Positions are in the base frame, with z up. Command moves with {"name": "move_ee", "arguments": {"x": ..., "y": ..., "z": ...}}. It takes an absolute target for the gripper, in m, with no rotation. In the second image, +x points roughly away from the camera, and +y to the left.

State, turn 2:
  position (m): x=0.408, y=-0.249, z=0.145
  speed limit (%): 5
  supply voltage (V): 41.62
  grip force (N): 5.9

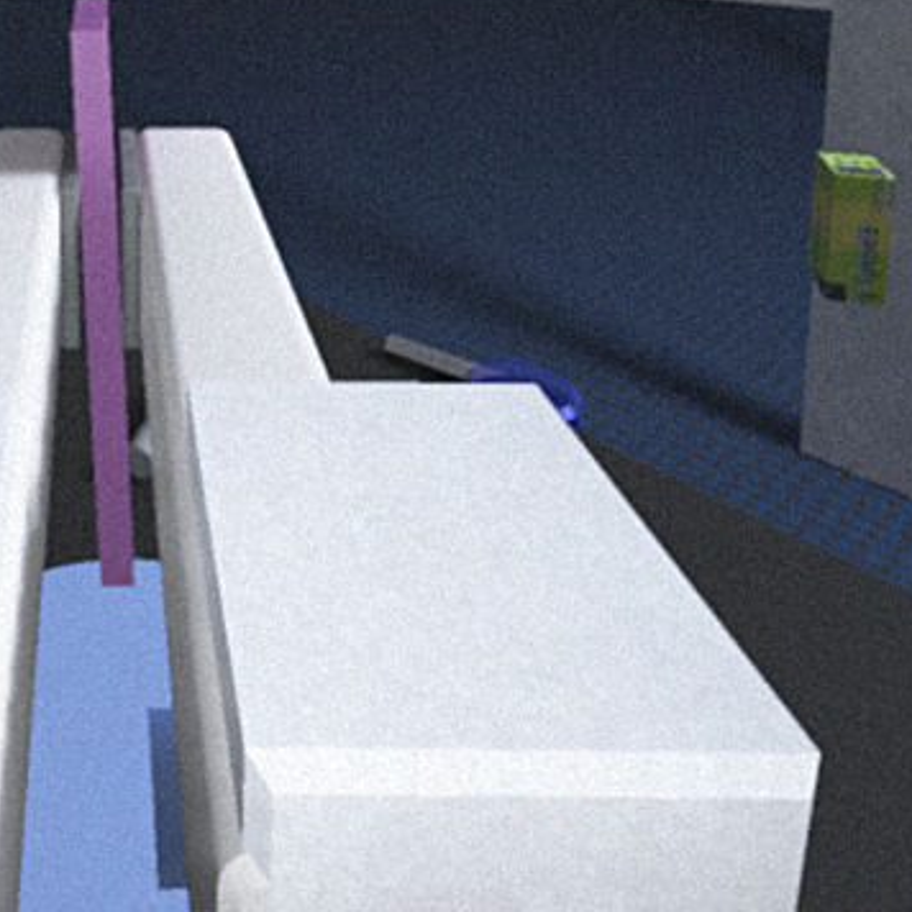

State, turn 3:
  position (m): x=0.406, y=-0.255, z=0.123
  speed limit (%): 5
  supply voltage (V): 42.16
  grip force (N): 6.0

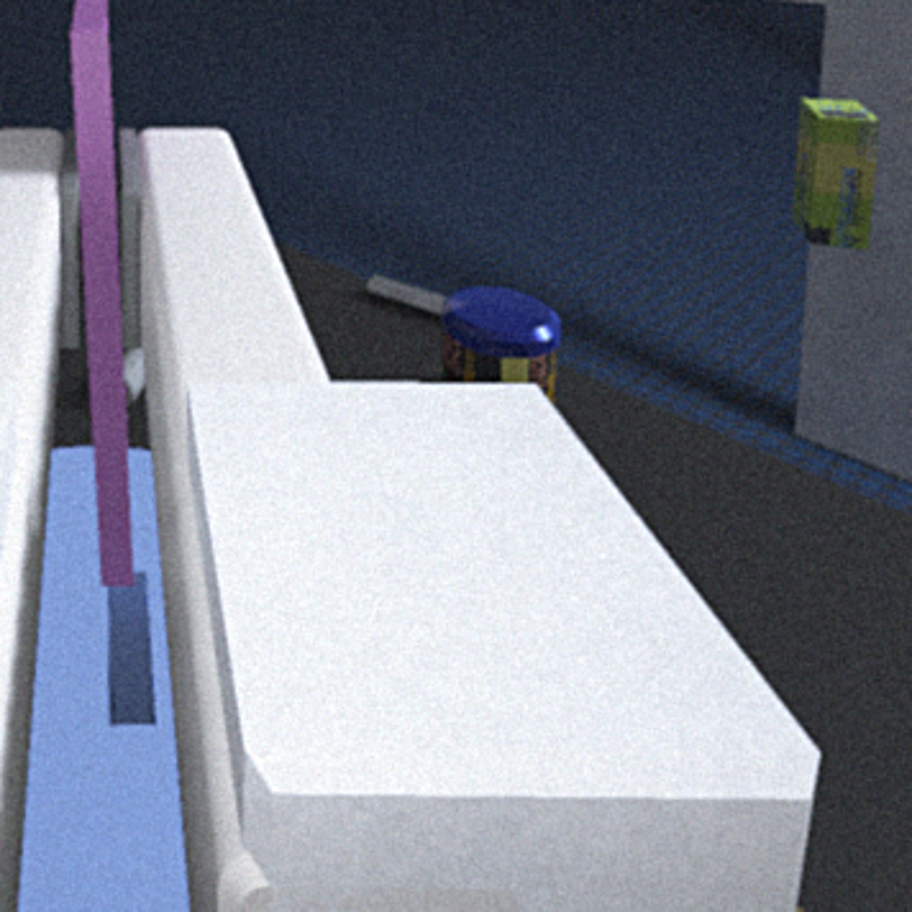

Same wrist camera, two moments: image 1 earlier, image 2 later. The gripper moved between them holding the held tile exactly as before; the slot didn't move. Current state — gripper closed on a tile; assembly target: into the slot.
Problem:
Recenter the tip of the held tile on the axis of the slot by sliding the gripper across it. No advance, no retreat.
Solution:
{"name": "move_ee", "arguments": {"x": 0.406, "y": -0.256, "z": 0.123}}
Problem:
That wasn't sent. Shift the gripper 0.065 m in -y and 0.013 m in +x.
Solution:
{"name": "move_ee", "arguments": {"x": 0.419, "y": -0.320, "z": 0.123}}
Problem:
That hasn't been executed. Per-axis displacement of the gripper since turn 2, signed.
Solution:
x=-0.002, y=-0.006, z=-0.022
